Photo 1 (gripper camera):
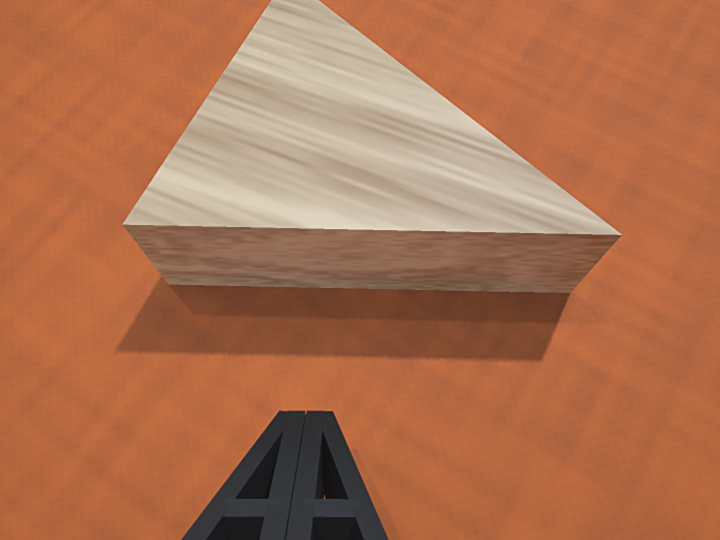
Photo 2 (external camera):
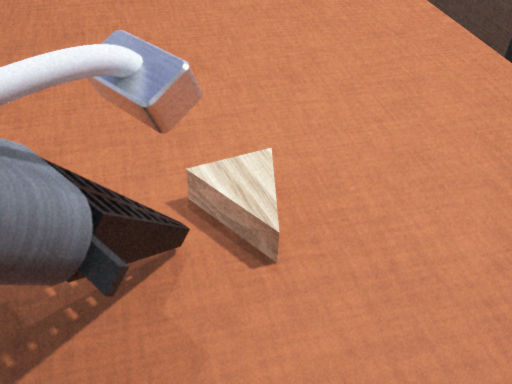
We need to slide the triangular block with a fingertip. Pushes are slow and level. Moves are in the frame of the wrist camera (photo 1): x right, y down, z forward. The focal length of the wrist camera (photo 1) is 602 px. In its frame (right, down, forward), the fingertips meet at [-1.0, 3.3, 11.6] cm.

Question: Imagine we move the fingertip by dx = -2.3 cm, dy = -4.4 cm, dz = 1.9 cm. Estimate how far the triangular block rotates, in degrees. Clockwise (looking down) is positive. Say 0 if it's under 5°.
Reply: 21

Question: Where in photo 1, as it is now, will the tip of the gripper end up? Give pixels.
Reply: [212, 220]

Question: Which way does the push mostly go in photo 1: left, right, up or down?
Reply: up

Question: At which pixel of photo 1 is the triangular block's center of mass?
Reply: [341, 173]
